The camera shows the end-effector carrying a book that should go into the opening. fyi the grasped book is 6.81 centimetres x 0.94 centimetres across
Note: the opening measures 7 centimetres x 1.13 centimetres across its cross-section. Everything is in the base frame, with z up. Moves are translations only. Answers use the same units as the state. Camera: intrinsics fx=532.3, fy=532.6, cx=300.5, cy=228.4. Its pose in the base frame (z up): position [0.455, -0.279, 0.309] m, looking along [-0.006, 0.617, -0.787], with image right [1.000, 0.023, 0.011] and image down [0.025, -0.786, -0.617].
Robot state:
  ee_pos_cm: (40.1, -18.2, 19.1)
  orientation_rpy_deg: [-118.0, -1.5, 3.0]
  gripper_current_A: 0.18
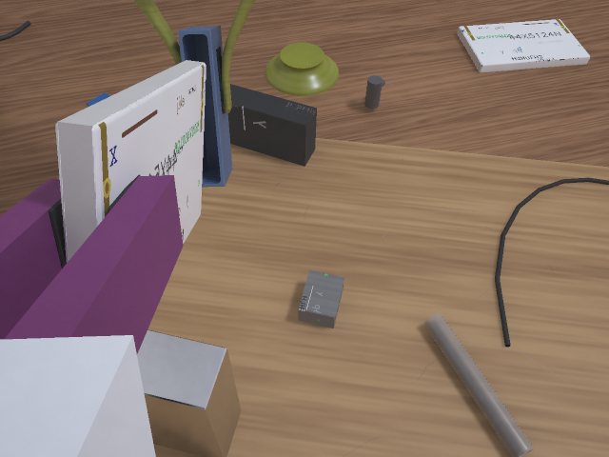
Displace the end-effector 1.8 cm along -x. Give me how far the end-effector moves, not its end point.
(-1.8, 0.0, 0.0)
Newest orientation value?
[-118.0, -1.5, 3.0]
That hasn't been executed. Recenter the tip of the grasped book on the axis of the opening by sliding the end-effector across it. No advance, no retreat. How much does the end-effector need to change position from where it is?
(0.0, 0.3, 0.7)
